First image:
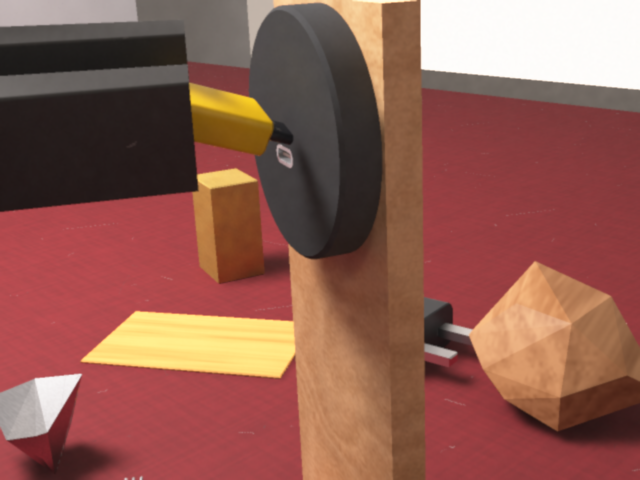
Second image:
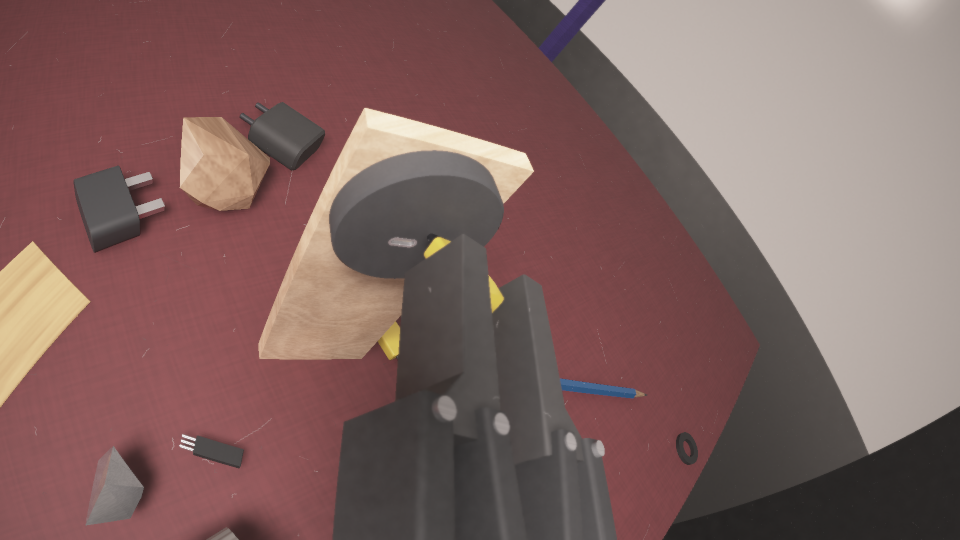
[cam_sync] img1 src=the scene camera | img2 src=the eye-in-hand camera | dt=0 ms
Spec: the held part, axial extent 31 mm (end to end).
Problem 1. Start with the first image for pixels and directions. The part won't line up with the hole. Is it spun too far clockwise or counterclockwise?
It's spun 15° too far clockwise.

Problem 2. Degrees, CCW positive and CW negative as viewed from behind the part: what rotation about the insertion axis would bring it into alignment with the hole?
15°

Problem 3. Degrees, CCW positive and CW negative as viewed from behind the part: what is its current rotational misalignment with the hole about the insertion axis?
-15°

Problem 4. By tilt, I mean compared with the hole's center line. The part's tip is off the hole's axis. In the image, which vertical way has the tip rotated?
Down

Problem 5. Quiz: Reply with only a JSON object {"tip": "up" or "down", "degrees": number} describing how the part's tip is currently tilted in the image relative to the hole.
{"tip": "down", "degrees": 18}

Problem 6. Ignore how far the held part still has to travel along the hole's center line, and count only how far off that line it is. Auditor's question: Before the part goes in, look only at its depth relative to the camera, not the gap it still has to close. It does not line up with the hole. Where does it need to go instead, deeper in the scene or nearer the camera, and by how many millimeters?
Deeper in the scene, 10 mm

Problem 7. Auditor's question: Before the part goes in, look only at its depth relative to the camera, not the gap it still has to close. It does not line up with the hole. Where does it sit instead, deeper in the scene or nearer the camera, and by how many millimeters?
Nearer the camera, 10 mm

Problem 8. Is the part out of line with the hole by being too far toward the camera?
Yes

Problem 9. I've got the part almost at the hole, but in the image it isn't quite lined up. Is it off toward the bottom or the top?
top

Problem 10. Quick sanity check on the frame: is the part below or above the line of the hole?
Above

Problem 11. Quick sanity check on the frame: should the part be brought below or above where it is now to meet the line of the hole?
Below

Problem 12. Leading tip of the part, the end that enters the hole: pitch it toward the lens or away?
Toward the lens

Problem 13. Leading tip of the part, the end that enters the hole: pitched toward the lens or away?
Away
